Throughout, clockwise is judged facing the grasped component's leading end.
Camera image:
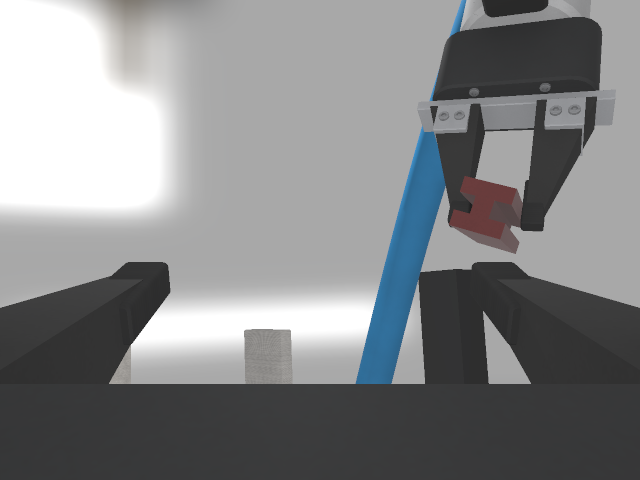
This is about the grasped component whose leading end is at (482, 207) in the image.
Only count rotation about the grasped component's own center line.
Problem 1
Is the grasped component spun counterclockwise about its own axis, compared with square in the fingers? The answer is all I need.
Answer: no
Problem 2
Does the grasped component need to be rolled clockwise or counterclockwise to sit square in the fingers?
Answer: counterclockwise
